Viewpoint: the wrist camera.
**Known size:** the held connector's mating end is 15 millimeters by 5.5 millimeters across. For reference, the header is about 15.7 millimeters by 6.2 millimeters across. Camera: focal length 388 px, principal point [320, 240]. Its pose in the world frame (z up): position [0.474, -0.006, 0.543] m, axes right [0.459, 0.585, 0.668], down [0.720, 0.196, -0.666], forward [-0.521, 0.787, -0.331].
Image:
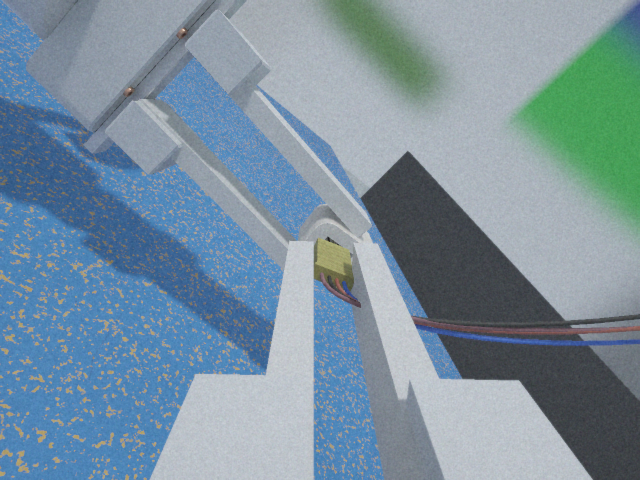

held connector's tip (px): [331, 248]
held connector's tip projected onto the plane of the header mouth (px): [330, 240]

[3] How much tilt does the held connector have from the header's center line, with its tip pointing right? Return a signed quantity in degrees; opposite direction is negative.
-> +1

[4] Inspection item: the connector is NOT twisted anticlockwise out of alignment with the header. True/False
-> False

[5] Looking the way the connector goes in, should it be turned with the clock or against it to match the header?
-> With it

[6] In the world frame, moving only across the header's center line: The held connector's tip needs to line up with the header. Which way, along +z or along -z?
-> -z
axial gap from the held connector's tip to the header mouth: 10.8 mm

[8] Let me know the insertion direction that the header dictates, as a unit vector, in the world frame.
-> [-0.74, 0.67, -0.10]
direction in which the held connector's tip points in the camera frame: [0.01, -0.36, 0.93]

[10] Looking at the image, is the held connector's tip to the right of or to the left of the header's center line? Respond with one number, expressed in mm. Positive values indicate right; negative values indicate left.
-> -2.4

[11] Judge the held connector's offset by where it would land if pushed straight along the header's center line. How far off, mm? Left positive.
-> 2.4 mm
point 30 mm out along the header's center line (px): [340, 277]

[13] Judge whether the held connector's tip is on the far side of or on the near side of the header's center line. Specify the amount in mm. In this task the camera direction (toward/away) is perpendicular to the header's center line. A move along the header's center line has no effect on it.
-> near side, 5.5 mm
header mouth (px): [336, 250]

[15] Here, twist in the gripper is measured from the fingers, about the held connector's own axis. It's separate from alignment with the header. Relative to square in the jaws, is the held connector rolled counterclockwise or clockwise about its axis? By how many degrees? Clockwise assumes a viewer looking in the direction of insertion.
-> clockwise, 21 degrees

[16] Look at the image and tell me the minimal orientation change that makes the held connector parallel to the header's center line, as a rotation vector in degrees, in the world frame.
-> [-1, -1, 0]

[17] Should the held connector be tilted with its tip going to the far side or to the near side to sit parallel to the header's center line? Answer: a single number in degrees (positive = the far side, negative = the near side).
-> +1
